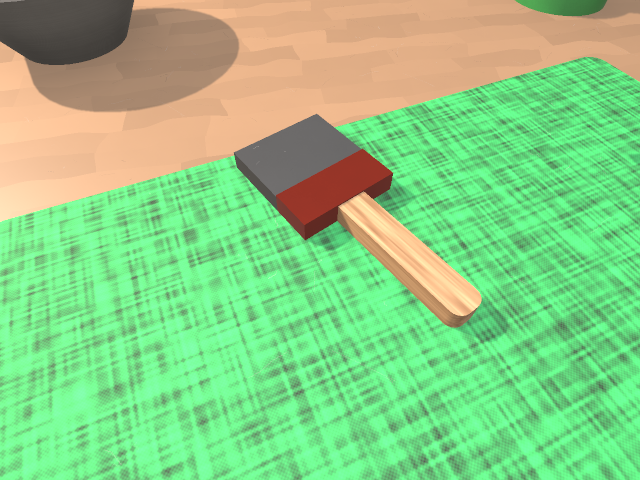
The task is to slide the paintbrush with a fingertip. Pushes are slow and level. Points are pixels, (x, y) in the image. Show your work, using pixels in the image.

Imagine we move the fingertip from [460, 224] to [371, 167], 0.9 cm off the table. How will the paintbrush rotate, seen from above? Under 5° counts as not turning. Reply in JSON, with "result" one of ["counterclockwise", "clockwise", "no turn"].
Center of mass: [337, 194]
Looking along the push, its line passes 2.7 cm right of the center of mass.
Pushing on the right turns it counterclockwise.
Answer: {"result": "counterclockwise"}
